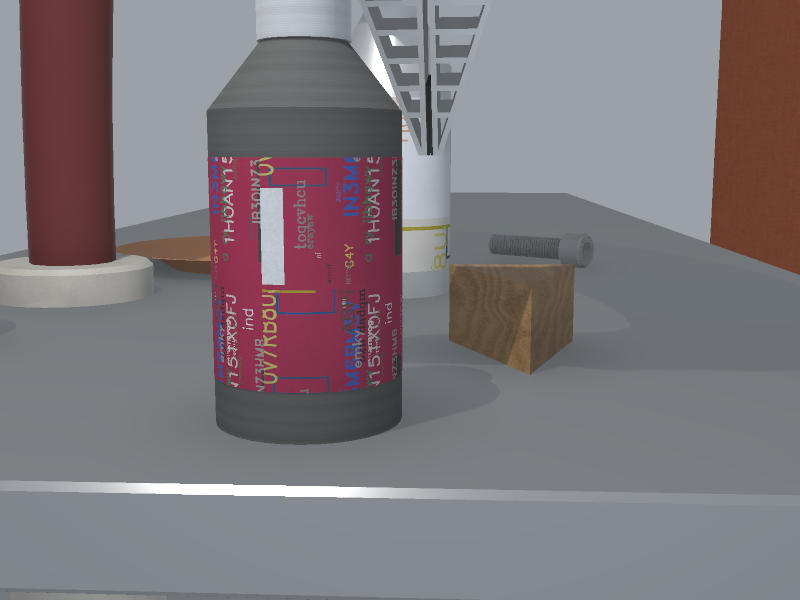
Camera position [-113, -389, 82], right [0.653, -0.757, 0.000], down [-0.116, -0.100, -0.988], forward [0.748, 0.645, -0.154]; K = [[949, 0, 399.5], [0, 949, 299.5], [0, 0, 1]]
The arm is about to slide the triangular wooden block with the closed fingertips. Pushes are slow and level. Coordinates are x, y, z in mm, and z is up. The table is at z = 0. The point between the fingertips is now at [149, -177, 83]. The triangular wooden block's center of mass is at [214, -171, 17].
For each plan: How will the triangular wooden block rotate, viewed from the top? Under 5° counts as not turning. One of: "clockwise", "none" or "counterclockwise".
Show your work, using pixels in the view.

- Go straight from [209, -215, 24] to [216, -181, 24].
Center of mass: [517, 310]
Path: [608, 307] to [540, 296]
Looking along the push, its line passes 4 mm right of the center of mass.
That leaves almost no lever to turn it.
Answer: none
